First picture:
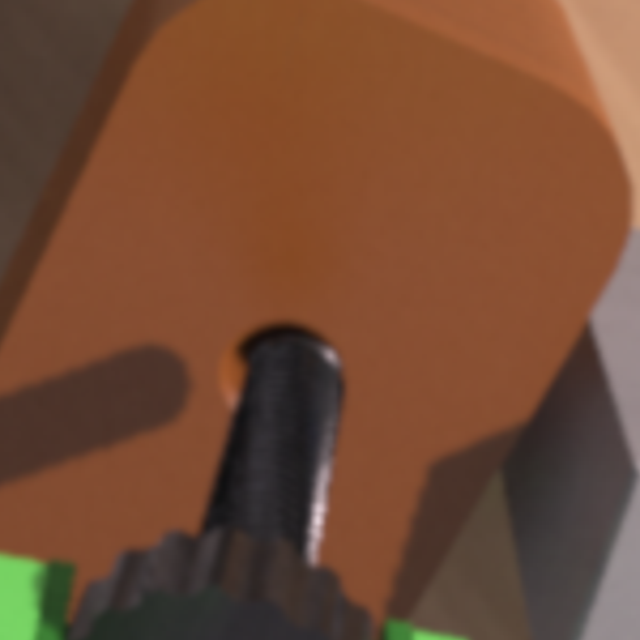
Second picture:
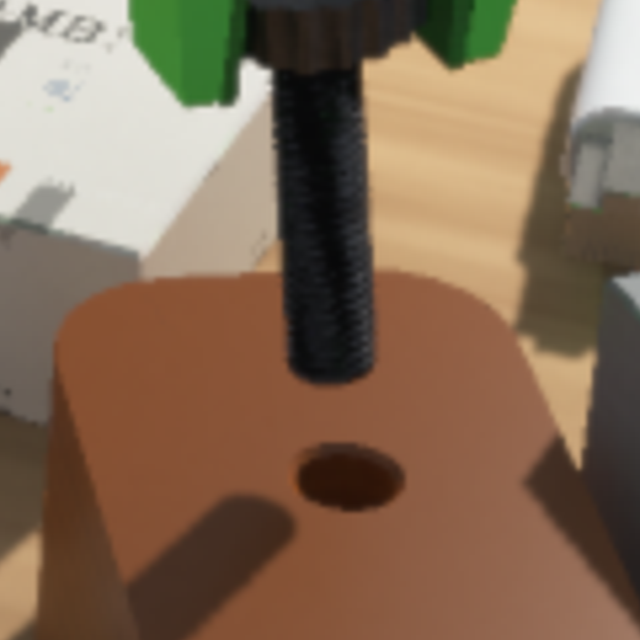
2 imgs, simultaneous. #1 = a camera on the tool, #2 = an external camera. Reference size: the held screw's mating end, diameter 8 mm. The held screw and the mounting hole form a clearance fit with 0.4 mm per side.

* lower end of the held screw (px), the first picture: (295, 380)
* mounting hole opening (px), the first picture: (281, 374)
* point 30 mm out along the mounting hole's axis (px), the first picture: (279, 616)
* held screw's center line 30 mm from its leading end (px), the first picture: (237, 619)
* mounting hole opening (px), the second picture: (346, 476)
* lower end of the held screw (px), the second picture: (331, 362)
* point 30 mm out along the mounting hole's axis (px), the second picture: (378, 174)
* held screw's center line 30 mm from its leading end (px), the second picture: (316, 61)
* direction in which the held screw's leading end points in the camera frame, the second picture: [0.04, 0.89, 0.46]
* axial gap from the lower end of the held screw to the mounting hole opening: 8.5 mm
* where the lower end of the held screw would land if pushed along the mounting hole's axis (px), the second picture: (323, 445)
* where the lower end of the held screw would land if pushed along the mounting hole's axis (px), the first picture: (295, 324)
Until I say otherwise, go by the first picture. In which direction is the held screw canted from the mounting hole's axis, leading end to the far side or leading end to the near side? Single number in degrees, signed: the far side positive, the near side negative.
3
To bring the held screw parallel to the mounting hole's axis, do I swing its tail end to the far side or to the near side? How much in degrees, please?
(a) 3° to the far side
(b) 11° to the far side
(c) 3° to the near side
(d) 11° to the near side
a
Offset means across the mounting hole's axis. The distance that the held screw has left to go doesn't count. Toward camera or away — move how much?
4.7 mm away from the camera.
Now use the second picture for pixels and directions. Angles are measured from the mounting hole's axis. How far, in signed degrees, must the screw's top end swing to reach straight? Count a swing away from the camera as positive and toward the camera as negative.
+2°
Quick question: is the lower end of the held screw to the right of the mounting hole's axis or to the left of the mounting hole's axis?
left
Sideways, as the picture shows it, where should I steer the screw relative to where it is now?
Further right
